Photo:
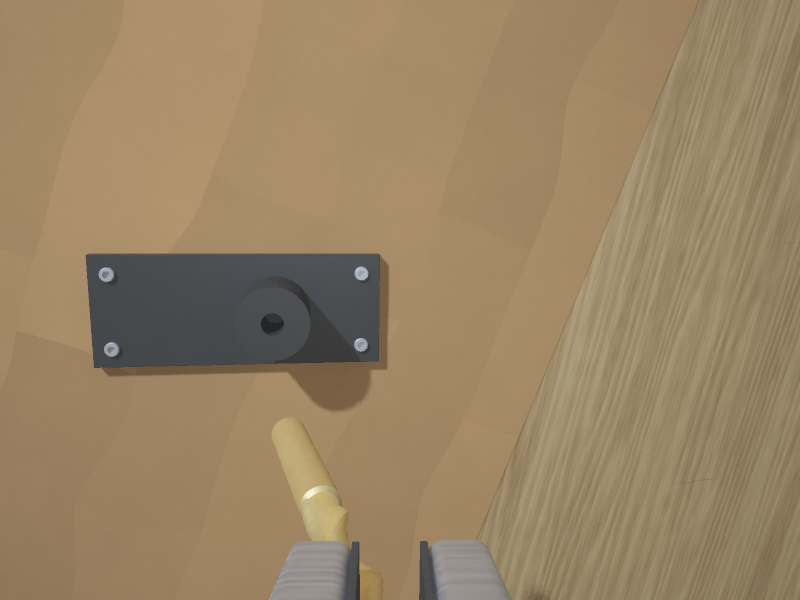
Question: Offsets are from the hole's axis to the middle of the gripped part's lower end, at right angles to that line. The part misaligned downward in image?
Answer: Yes
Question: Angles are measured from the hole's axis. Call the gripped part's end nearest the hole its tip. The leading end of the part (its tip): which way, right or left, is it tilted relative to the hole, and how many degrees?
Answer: Left, 11°
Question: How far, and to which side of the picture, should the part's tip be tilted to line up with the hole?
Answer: 11° to the right
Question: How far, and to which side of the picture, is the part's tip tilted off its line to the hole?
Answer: 11° to the left
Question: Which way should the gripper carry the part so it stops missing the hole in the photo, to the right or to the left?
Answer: It should carry it to the left.
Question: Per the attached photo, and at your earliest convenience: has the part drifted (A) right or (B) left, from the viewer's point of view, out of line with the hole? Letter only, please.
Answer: A
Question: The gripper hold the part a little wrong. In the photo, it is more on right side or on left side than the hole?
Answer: Right side
